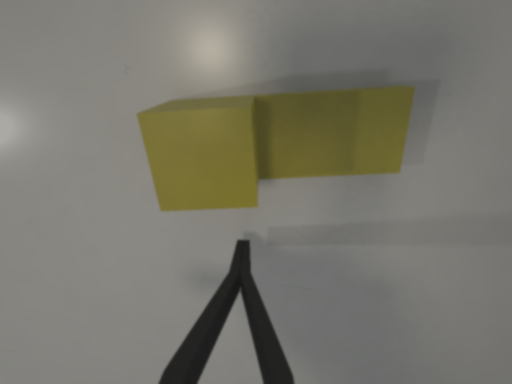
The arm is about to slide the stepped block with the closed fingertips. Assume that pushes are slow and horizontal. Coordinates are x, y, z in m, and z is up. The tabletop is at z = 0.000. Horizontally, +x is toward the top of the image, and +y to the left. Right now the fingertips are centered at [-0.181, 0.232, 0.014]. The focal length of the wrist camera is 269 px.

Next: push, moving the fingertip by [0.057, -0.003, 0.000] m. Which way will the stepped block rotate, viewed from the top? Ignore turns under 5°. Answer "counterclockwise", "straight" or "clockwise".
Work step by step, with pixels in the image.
The push goes from [243, 249] to [247, 168].
In the image, it goes mostly up.
The center of mass is at [247, 144].
The push's line passes through the center of mass.
Pushing up, through the center of mass, slides it with almost no turn.
Answer: straight

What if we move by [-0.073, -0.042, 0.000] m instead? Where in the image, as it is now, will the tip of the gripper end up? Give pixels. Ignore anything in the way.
[300, 326]

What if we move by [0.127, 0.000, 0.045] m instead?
[225, 1]

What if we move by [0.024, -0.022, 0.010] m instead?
[280, 227]

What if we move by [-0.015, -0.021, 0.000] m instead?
[274, 267]

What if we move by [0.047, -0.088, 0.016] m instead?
[407, 196]
